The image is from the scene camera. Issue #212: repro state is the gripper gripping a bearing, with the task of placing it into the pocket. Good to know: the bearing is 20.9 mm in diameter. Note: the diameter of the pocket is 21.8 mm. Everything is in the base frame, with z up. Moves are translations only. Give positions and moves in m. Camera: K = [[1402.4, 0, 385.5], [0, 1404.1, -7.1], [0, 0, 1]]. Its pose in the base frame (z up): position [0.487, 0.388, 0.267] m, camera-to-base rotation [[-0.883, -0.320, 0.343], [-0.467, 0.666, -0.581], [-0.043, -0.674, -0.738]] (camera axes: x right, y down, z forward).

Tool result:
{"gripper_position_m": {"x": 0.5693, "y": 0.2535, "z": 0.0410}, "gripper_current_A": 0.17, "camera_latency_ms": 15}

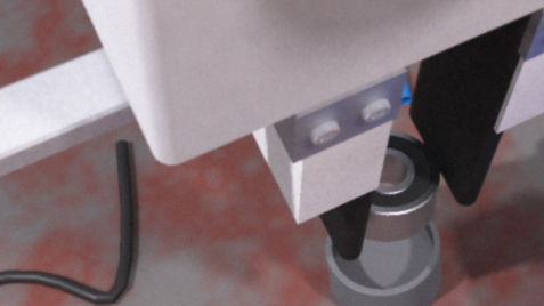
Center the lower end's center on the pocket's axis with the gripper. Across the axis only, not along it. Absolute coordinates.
{"x": 0.5724, "y": 0.2503, "z": 0.0410}

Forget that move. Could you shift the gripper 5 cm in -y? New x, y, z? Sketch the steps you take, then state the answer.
Now at {"x": 0.5693, "y": 0.2535, "z": 0.0410}
Move by {"x": 0.0000, "y": -0.0500, "z": 0.0000}
x: 0.5693 + 0.0000 = 0.5693
y: 0.2535 - 0.0500 = 0.2035
z: 0.0410 + 0.0000 = 0.0410
=> {"x": 0.5693, "y": 0.2035, "z": 0.0410}
